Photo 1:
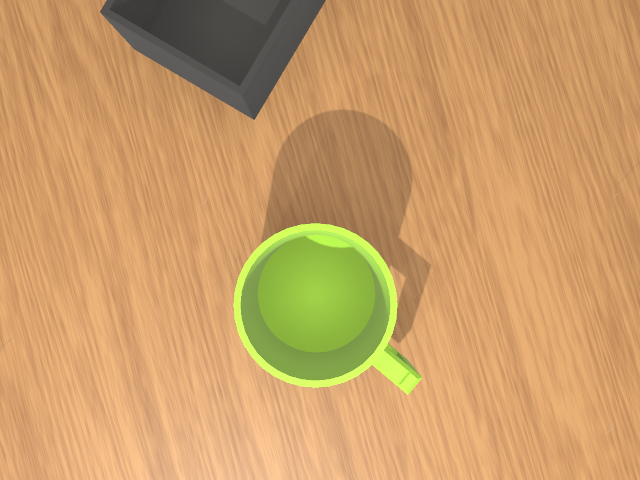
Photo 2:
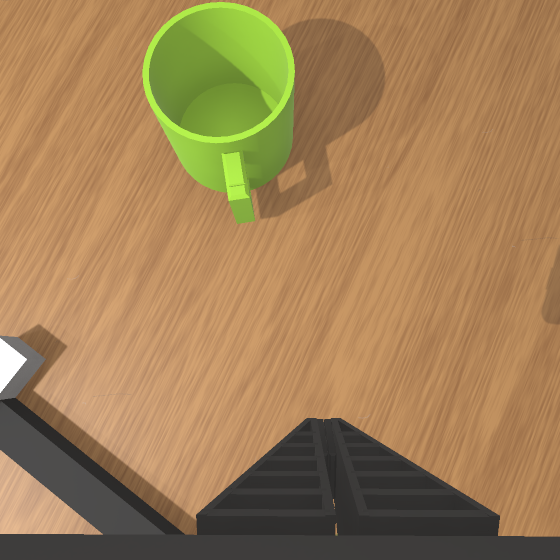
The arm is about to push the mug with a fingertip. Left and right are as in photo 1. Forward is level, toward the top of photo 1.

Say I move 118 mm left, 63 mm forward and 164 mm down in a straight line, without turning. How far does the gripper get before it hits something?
About 174 mm
